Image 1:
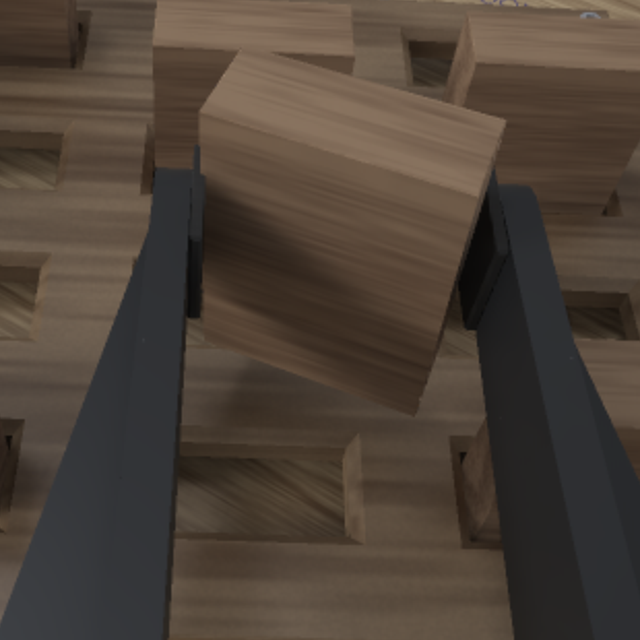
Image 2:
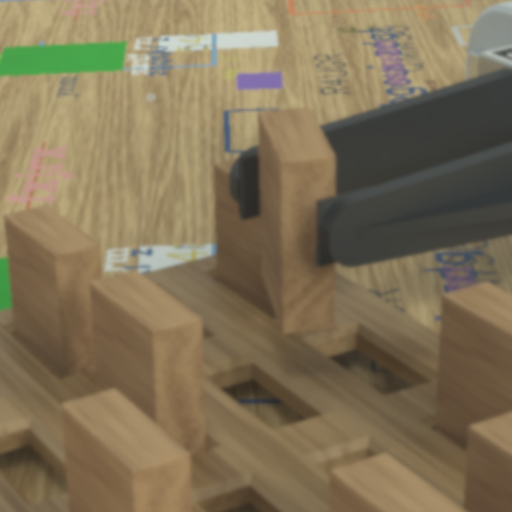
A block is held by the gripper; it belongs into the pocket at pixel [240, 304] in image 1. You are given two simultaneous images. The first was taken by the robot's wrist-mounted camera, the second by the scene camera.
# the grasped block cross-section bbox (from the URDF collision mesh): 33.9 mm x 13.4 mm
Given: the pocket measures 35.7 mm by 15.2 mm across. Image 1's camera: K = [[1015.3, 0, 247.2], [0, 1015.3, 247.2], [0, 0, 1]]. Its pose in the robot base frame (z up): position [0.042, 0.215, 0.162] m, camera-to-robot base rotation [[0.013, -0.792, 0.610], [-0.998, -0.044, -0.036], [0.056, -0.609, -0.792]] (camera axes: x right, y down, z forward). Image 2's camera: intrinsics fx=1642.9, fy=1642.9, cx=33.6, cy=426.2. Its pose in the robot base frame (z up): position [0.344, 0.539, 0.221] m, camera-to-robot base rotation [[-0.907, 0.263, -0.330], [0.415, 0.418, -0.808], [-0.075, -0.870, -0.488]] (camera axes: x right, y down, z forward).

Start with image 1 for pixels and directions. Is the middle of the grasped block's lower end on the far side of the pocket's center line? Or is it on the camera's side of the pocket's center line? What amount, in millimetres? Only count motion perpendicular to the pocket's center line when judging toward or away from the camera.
16.3 mm to the camera's side

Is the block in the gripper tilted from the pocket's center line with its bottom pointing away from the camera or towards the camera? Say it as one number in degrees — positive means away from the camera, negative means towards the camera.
-2

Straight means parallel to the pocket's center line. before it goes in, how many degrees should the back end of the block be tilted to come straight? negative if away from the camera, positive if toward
+2°

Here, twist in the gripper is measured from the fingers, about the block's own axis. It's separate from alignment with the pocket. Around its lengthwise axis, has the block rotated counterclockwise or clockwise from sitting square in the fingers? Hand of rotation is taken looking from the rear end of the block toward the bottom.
clockwise

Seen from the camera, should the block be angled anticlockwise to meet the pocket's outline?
Yes

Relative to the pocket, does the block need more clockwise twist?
No.

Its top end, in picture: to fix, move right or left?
right

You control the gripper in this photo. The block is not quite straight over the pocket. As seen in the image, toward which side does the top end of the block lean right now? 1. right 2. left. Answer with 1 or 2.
2
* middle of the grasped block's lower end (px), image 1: (321, 344)
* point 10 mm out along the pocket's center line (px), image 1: (243, 270)
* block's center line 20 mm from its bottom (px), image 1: (332, 264)
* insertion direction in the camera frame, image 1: [-0.06, 0.61, 0.79]
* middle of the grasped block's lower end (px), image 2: (296, 301)
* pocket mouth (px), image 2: (263, 389)
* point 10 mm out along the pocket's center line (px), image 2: (263, 355)
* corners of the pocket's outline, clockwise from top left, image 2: (204, 370), (252, 356), (325, 409), (274, 424)
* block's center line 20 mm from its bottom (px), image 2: (296, 234)
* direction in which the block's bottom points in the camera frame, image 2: [0.09, 0.85, 0.53]
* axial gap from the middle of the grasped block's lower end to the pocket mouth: 16.0 mm
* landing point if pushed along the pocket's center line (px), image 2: (296, 354)
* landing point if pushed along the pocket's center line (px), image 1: (310, 395)

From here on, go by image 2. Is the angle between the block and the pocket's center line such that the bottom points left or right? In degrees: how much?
1 degree right

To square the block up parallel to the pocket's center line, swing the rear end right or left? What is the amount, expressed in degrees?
1 degree right
